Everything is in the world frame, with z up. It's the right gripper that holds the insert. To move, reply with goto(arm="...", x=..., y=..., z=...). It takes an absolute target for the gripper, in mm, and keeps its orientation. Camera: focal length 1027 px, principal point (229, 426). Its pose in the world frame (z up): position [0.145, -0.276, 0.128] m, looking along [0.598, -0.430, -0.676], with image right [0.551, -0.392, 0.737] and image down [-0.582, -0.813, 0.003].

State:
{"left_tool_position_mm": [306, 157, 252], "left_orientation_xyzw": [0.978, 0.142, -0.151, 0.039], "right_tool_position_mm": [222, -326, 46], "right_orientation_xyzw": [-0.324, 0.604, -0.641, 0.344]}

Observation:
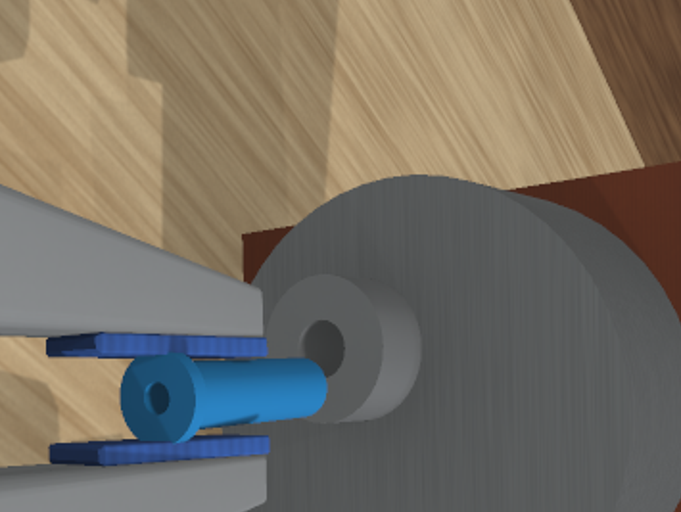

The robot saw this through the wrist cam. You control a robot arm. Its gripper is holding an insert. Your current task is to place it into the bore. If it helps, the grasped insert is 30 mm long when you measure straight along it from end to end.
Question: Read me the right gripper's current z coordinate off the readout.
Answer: 46 mm
